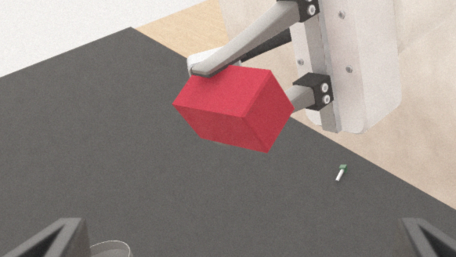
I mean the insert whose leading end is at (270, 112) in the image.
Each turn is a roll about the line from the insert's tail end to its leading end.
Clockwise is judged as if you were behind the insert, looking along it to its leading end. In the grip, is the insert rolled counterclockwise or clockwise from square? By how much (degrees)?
24° clockwise
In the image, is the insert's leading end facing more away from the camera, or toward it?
toward
